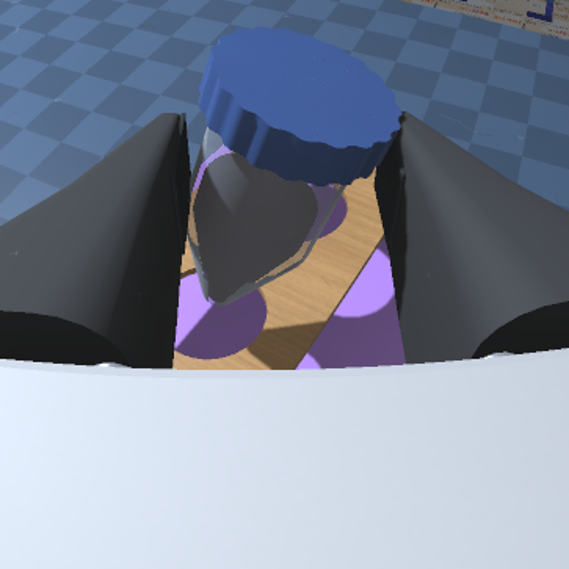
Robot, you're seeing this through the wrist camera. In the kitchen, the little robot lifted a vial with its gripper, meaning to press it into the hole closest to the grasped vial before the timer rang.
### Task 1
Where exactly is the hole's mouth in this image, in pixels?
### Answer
[209, 310]
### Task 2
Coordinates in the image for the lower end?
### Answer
[217, 294]
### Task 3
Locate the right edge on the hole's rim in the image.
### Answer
[266, 301]
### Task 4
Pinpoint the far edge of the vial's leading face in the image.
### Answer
[215, 282]
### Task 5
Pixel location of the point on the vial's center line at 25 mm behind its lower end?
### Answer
[252, 213]
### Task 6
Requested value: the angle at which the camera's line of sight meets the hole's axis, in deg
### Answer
34
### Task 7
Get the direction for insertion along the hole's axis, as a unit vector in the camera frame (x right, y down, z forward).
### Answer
[0.02, 0.77, 0.64]
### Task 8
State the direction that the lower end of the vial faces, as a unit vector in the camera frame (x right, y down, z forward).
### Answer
[-0.31, 0.77, 0.56]
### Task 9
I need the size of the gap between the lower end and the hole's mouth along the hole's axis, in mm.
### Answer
12.2
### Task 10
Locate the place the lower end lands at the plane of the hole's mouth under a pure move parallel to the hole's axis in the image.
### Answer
[221, 324]
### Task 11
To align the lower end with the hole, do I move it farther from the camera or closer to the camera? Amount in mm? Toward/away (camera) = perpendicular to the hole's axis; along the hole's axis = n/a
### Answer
4.5 mm farther
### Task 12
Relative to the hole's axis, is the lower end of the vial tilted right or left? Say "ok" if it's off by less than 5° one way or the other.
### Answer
Left
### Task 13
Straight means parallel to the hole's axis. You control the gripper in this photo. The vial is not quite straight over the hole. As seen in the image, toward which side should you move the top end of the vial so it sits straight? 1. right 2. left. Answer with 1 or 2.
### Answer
2
